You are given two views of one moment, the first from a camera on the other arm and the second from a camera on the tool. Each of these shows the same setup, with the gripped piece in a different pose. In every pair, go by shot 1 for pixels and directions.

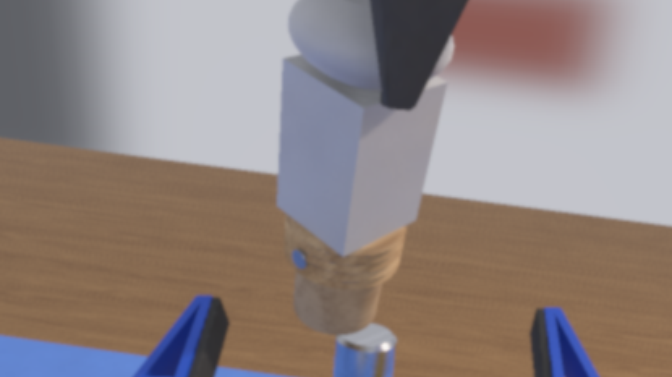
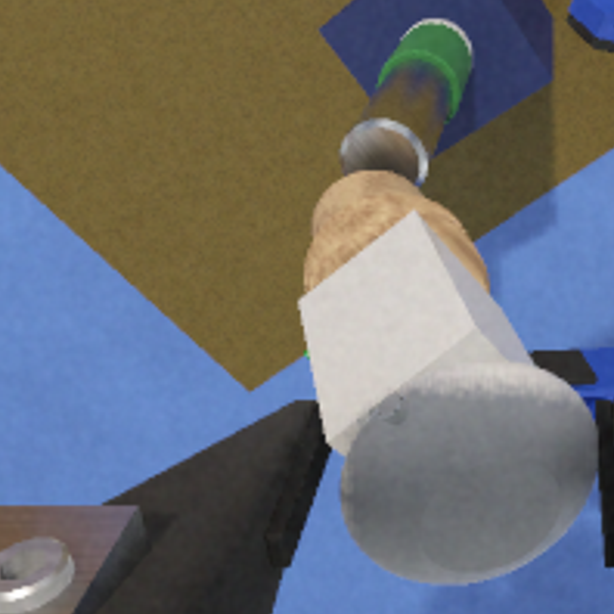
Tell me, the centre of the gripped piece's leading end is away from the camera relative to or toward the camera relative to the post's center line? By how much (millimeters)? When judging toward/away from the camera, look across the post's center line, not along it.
Toward, 0.9 mm
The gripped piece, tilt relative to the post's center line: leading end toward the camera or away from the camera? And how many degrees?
Away, 20°
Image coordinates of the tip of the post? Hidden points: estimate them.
(366, 333)
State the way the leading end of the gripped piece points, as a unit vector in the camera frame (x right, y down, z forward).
[-0.18, 0.71, 0.68]

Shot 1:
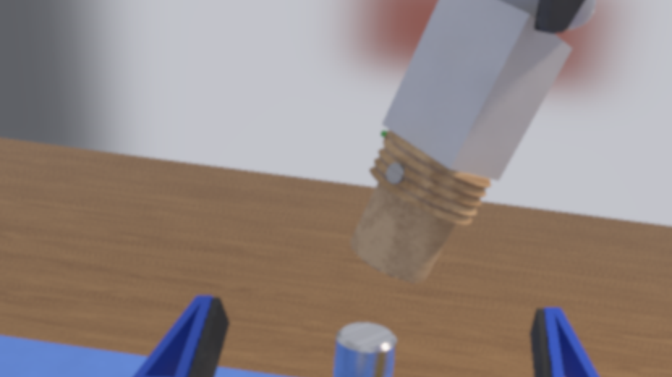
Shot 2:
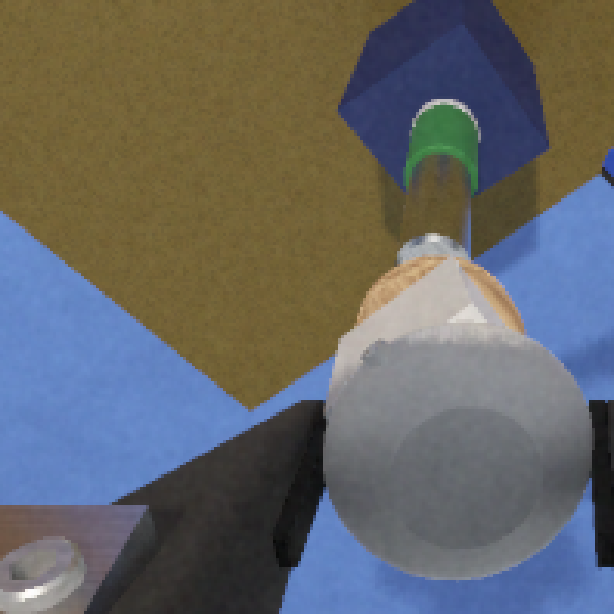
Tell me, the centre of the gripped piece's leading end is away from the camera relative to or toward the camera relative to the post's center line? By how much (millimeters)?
Toward, 0.1 mm
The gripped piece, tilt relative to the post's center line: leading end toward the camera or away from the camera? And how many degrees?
Away, 1°
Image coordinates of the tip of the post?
(366, 333)
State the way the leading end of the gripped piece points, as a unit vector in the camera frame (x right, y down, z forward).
[-0.44, 0.82, 0.37]

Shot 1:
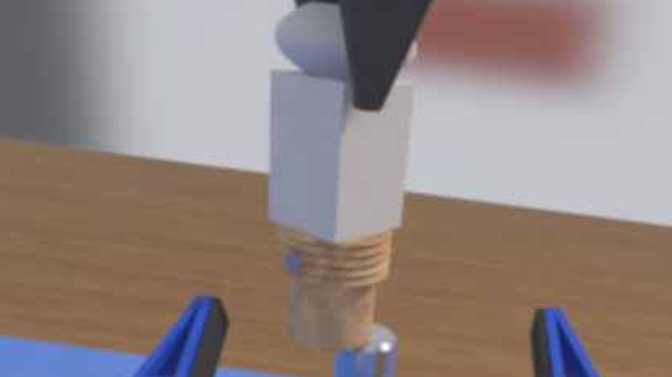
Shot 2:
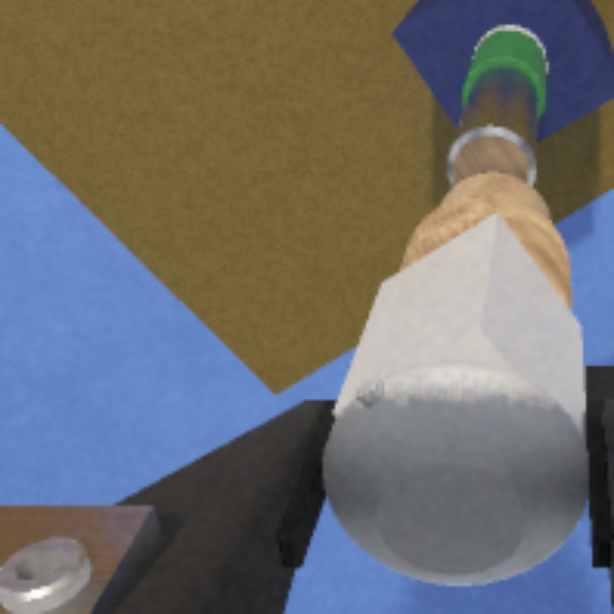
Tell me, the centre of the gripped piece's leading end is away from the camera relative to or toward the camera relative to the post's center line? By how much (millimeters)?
Toward, 3.2 mm
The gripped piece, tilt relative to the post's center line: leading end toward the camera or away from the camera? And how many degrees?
0°
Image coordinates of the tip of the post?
(366, 333)
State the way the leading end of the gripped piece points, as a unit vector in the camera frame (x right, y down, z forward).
[-0.10, 0.91, 0.40]

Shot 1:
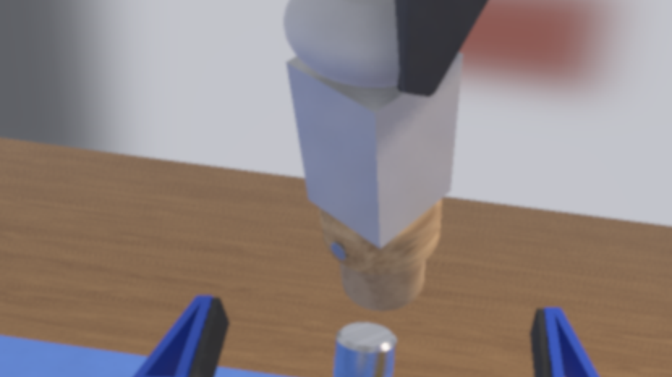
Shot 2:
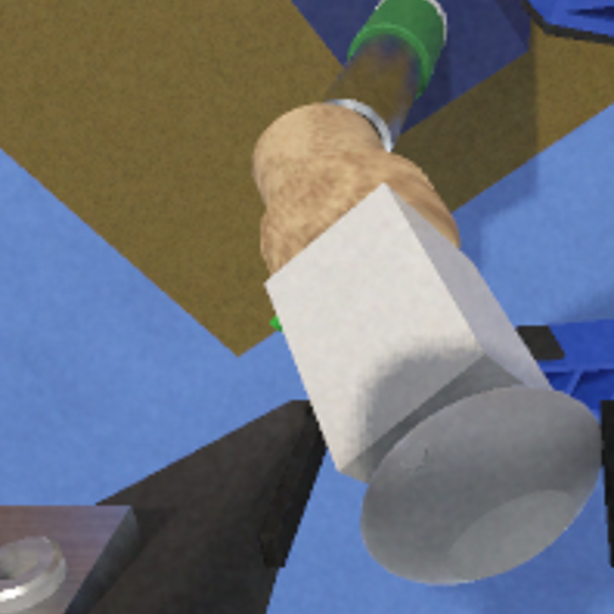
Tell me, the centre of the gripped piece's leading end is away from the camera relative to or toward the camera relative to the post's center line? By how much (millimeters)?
Away, 2.2 mm
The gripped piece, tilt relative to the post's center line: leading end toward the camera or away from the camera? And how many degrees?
Away, 30°
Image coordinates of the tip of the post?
(366, 333)
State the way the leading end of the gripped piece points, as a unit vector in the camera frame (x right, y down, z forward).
[-0.02, 0.59, 0.81]
